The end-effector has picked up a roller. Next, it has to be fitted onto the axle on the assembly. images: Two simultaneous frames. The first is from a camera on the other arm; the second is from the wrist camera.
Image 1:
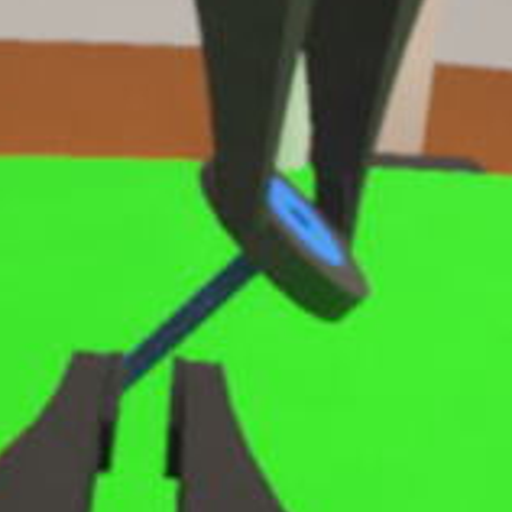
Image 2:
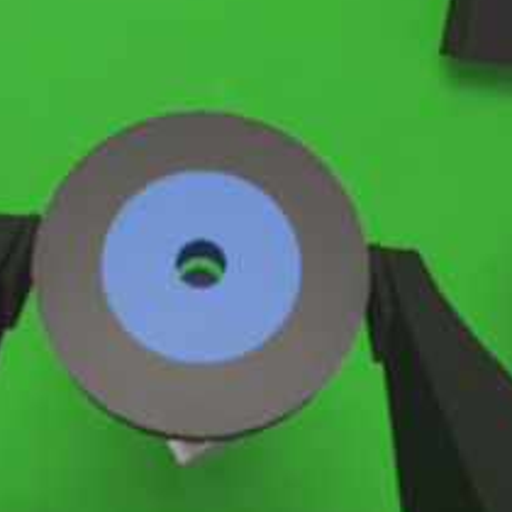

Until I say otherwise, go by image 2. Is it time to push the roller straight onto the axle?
Yes. It's lined up and straight, so push it straight on.
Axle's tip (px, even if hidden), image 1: [255, 257]
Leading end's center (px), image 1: [269, 244]
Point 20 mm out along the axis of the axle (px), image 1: [321, 197]
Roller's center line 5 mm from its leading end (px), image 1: [285, 229]
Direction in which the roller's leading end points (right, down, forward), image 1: [-0.69, 0.63, 0.36]
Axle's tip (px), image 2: [199, 288]
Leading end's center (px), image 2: [200, 281]
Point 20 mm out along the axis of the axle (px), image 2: [201, 249]
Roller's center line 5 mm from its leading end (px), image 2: [200, 272]
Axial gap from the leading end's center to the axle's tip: 4.4 mm
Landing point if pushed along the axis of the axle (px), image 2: [199, 288]
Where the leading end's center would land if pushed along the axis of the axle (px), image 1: [255, 257]
